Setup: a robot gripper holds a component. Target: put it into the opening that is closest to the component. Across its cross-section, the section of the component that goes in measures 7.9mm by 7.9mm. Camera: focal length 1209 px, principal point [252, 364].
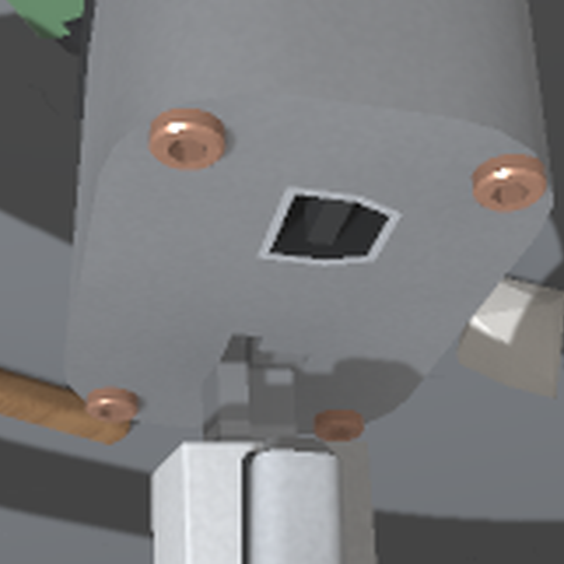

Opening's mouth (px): [265, 357]
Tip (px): [249, 371]
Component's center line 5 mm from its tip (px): [251, 422]
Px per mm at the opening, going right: 10.5
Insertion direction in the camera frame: [0.00, -0.89, 0.45]
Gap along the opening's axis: 0.8 mm
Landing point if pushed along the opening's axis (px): [249, 363]
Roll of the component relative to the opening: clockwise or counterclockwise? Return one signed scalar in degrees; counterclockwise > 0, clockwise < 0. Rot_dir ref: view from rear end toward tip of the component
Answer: 0
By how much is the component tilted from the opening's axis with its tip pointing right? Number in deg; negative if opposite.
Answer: -3
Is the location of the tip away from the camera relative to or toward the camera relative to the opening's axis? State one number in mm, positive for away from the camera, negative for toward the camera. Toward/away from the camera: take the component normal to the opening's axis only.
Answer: 1.3
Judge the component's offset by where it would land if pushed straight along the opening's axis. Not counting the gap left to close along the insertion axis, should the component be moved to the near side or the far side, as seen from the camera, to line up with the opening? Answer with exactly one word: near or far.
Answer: near
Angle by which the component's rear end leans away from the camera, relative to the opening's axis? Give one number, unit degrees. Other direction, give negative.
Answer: 13
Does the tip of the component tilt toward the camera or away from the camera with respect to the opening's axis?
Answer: Toward
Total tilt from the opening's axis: 13°
